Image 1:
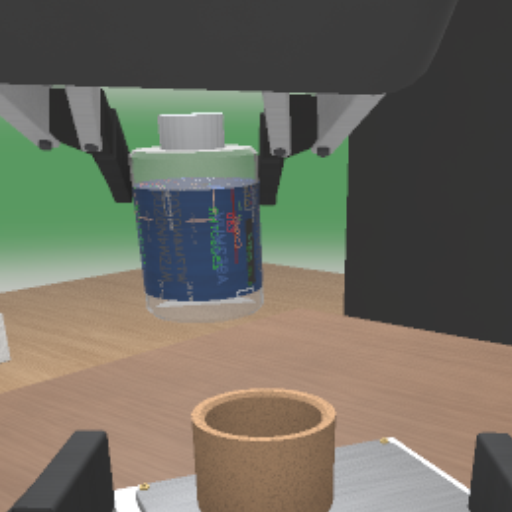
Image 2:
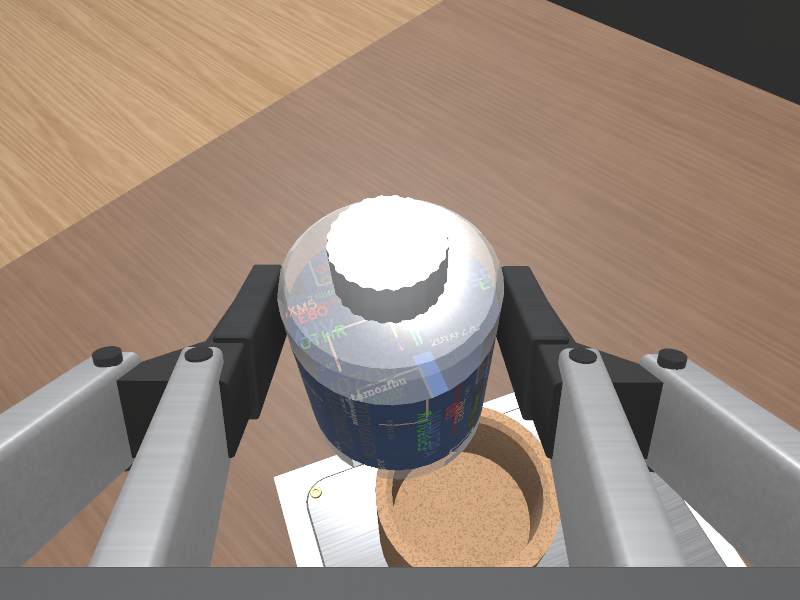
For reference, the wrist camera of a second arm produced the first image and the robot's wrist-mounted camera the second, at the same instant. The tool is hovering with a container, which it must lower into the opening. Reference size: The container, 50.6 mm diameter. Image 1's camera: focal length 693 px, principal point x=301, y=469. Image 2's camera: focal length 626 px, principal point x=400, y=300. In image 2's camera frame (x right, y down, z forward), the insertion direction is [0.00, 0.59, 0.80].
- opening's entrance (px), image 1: x=263, y=412
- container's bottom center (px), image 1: x=206, y=308
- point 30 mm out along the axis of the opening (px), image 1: x=262, y=347
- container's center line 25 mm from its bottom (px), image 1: x=201, y=249
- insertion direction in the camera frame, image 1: [0.00, 0.90, 0.44]
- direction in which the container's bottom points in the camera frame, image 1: [0.02, 0.88, 0.47]
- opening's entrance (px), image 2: x=467, y=488
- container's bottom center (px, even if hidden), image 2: x=398, y=399
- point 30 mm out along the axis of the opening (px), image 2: x=475, y=454
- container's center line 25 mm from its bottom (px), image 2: x=395, y=359
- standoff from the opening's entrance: 45 mm
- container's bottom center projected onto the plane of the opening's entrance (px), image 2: x=399, y=457
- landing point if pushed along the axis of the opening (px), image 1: x=211, y=404

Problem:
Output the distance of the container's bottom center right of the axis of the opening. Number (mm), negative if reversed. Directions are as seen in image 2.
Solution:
-25

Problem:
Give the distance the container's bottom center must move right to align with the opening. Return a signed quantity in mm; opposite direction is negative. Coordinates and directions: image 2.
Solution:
25

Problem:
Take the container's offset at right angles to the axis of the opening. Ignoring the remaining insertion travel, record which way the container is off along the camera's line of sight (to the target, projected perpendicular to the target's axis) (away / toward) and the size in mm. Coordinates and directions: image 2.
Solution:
Away, 8 mm

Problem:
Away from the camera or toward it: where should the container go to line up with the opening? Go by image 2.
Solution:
Toward it

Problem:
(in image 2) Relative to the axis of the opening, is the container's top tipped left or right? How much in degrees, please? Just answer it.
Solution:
1 deg left

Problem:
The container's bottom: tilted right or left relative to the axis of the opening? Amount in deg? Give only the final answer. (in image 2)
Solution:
1 deg right

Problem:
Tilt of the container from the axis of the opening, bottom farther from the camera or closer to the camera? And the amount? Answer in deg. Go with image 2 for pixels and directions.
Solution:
2 deg farther

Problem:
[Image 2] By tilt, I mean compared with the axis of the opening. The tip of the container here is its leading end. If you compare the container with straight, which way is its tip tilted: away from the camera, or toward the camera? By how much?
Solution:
Away from the camera, 2 degrees

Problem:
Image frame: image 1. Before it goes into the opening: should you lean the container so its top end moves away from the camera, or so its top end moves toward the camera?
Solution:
away

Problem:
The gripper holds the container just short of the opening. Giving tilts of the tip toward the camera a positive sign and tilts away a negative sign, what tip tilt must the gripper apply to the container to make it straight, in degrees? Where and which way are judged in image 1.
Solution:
+2°
